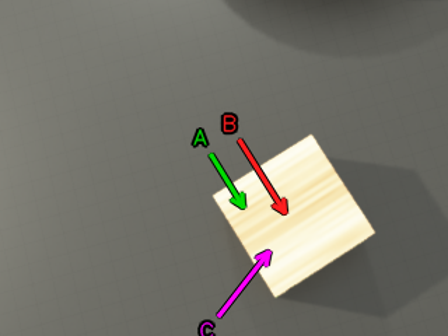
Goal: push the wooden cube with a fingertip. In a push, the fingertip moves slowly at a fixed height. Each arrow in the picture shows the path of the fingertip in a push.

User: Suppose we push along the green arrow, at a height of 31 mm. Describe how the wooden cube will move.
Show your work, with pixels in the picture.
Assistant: The push goes from [211, 155] to [243, 206].
In the picture, it goes mostly down.
The center of mass is at [292, 219].
The push's line passes left of the center of mass.
Pushing down, left of the center of mass, turns it counterclockwise.
Answer: It slides, and turns counterclockwise by about 15° (seen from above).
